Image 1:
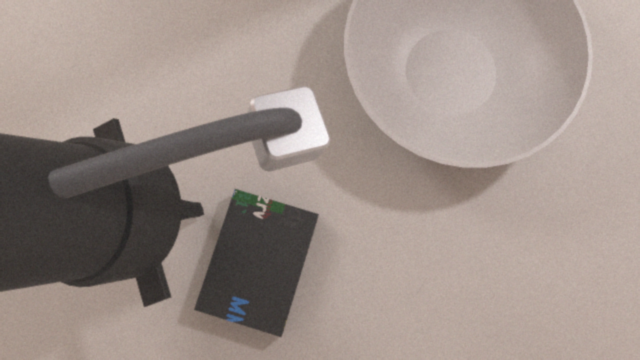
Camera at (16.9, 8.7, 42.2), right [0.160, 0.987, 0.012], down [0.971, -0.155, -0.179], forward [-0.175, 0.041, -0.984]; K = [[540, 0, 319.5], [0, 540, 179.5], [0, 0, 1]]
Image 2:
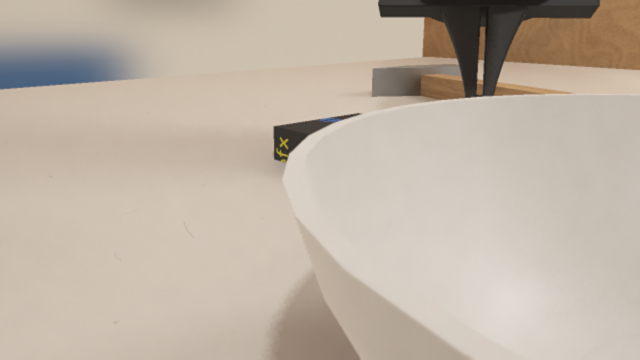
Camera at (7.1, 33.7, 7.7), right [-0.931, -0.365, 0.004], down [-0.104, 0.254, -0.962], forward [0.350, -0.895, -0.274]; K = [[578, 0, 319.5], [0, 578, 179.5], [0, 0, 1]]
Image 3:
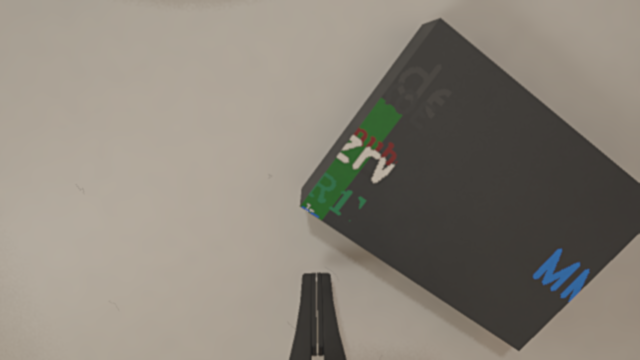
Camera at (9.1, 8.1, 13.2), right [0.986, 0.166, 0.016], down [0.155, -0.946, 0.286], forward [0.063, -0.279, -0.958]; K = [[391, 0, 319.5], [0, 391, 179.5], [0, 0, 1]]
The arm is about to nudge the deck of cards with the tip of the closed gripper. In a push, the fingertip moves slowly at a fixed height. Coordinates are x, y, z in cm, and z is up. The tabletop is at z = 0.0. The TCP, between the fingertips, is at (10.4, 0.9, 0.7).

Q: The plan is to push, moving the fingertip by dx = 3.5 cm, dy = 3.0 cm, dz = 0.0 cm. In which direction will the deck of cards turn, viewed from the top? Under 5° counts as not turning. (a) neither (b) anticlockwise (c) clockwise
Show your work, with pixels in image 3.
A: The push goes from (316, 277) to (431, 214).
In image 3, it goes mostly right.
The center of mass is at (473, 196).
The push's line passes through the center of mass.
Pushing right, through the center of mass, slides it with almost no turn.
Answer: a

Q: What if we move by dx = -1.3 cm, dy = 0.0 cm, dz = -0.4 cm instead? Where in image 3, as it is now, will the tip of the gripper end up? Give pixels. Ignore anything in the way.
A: (281, 265)
